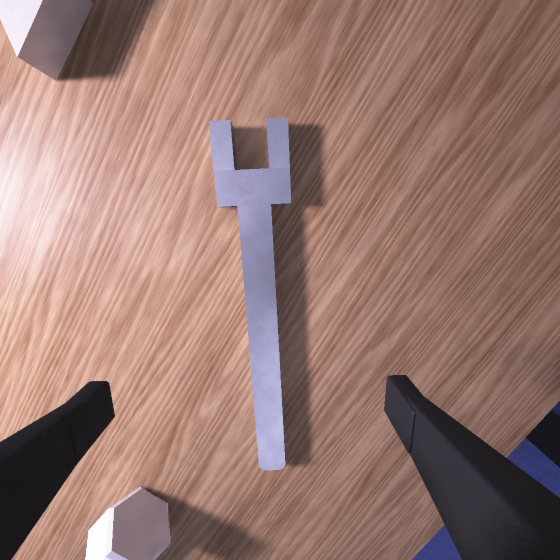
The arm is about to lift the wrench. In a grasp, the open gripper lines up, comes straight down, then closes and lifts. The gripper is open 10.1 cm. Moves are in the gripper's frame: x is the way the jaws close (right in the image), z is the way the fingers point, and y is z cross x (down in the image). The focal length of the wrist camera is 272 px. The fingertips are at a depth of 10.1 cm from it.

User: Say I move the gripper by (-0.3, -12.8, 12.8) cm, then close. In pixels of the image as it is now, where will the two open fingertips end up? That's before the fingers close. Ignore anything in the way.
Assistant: (185, 126) and (325, 126)

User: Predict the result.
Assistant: It swings in the fingers, since they grip too far from its center of mass.

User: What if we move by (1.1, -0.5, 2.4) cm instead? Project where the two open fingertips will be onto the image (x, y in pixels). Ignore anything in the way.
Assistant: (165, 353) and (388, 349)

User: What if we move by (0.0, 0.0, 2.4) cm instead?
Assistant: (143, 364) and (364, 359)

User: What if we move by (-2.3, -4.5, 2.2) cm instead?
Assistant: (71, 269) and (317, 266)

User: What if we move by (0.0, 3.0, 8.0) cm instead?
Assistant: (187, 360) and (335, 357)
